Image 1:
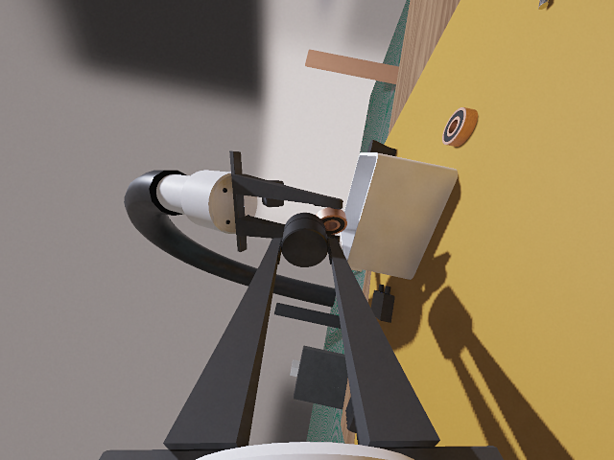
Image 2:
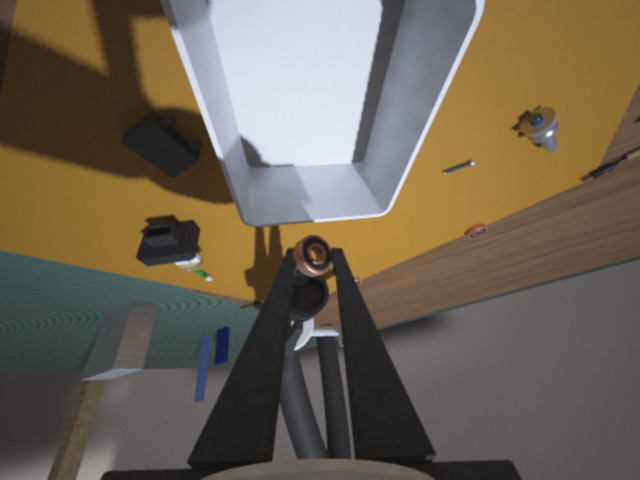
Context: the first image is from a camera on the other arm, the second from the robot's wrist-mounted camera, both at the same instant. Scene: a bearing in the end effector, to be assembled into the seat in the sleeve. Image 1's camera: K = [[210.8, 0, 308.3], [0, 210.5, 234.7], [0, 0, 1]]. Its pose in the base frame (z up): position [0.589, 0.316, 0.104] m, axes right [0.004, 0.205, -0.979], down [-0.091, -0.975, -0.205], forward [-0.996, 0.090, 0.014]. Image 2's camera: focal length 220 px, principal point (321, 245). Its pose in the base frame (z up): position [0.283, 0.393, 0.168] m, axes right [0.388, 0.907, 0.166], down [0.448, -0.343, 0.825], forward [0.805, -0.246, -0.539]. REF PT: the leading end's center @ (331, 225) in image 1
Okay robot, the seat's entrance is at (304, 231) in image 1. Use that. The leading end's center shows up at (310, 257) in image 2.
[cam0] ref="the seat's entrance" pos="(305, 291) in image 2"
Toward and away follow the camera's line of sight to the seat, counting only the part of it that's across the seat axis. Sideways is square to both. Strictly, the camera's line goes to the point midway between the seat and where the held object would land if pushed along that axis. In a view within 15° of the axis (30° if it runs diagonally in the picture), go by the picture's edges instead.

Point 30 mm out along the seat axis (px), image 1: (305, 215)
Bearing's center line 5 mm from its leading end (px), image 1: (330, 221)
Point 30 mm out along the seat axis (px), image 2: (313, 276)
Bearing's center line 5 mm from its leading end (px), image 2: (314, 255)
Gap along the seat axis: 8 mm
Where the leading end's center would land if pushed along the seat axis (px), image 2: (308, 261)
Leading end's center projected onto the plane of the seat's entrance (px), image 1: (332, 230)
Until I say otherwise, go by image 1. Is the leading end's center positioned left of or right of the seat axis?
Right
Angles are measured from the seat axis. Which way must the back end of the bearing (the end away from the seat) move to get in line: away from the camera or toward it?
Away from the camera
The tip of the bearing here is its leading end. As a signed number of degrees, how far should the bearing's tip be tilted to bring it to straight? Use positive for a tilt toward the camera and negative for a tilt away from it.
+24°
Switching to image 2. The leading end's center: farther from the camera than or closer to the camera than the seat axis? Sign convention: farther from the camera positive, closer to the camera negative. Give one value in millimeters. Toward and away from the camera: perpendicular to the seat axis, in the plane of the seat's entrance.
21
